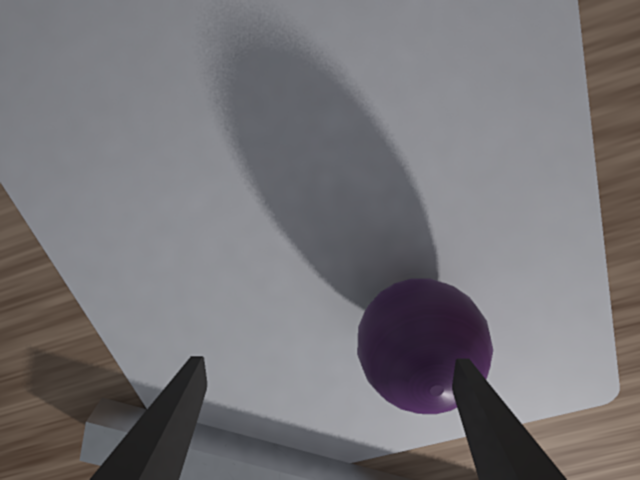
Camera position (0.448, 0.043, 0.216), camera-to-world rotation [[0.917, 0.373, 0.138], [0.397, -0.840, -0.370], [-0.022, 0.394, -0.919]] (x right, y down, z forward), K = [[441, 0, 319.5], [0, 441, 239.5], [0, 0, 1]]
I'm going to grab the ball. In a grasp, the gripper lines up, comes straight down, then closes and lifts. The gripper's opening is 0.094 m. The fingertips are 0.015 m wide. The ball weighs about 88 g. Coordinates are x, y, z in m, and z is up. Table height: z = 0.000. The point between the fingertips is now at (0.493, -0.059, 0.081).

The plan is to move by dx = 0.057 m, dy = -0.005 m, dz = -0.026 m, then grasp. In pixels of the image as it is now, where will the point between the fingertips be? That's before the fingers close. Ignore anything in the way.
(438, 383)

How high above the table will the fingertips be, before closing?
0.056 m

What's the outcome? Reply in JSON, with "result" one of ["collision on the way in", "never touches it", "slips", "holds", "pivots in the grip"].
{"result": "slips"}
